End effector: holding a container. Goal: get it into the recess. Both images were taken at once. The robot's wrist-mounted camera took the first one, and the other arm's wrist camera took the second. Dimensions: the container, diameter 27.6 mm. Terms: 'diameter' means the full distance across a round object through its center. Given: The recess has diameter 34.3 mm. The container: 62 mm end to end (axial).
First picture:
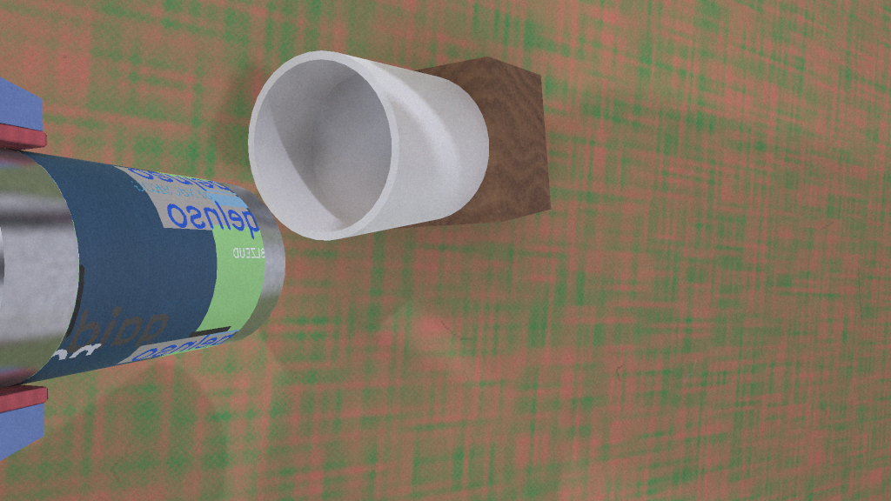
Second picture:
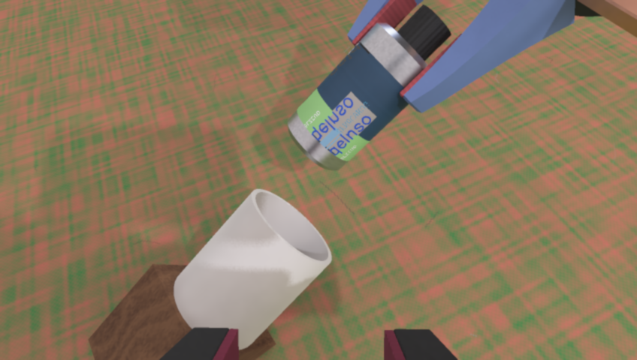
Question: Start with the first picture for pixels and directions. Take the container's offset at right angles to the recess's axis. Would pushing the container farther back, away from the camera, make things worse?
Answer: Yes

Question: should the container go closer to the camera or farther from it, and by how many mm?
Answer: closer to the camera, 4.8 mm

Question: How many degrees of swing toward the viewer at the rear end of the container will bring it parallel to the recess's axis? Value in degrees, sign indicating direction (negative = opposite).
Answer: -7

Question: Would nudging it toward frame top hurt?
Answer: No

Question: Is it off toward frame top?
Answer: No
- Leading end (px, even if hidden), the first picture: x=225, y=262
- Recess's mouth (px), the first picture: x=318, y=147
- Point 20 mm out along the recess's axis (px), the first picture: x=246, y=146
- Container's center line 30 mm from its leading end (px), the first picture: x=68, y=265
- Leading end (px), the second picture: x=311, y=147
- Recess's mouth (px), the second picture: x=293, y=225
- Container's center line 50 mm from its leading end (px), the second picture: x=410, y=47
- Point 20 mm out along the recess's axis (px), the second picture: x=330, y=184
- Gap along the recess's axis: 23.5 mm
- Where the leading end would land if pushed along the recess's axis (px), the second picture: x=272, y=191
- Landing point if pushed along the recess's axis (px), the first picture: x=311, y=245
